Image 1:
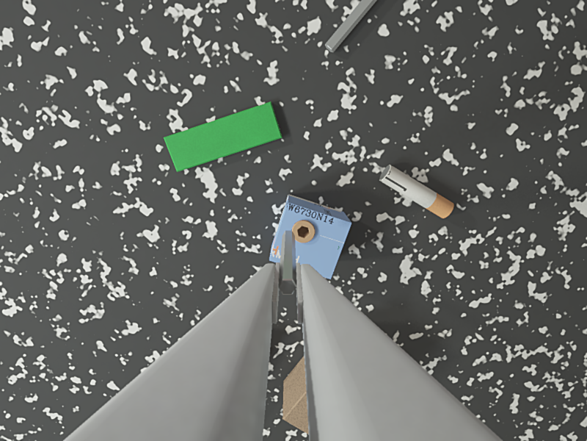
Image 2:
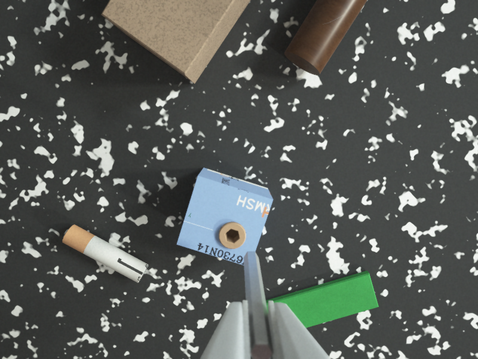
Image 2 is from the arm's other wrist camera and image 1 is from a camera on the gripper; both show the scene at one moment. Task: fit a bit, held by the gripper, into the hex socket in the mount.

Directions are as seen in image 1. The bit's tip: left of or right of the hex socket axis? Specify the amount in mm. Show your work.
Tip at (288, 235), hex socket at (303, 232)
Gap along the axis ≈ 17.2 mm
Pushed straight in, it lands at (288, 226)
Its miss has a component of 14.7 px left
Scale that way ≈ 1.93 px/mm
Offset = 14.7 / 1.93 = 7.6 mm
=> left, 7.6 mm
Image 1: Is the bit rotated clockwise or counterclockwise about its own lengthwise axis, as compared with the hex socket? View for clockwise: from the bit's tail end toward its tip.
counterclockwise
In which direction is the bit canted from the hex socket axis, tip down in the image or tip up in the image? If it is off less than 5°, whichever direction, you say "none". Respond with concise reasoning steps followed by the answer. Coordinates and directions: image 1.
Tip at (288, 235)
50 mm back along its center line: (287, 276)
If it were straight, that would be at (287, 276)
The difference has a component of 0.0 px down in the image
At about 2.83 px/mm, that's 0.0 / 2.83 = 0.0 mm
Its tail end leans asin(0.0 / 50) = 0° that way
=> none
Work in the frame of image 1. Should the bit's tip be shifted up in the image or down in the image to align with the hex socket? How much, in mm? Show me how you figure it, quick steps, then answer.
Tip at (288, 235), hex socket at (303, 232)
Gap along the axis ≈ 17.2 mm
Pushed straight in, it lands at (288, 226)
Its miss has a component of 5.5 px up in the image
Scale that way ≈ 1.87 px/mm
Offset = 5.5 / 1.87 = 2.9 mm
=> down, 2.9 mm
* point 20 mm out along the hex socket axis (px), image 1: (305, 243)
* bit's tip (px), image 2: (251, 257)
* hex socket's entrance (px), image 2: (232, 236)
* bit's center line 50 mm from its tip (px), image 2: (259, 331)
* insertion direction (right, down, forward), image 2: [0.01, -0.15, 0.99]
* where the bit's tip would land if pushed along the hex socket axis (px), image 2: (249, 242)
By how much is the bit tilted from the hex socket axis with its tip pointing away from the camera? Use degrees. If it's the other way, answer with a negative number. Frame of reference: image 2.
0
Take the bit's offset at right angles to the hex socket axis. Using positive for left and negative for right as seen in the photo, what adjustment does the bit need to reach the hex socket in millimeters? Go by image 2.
+7.5 mm
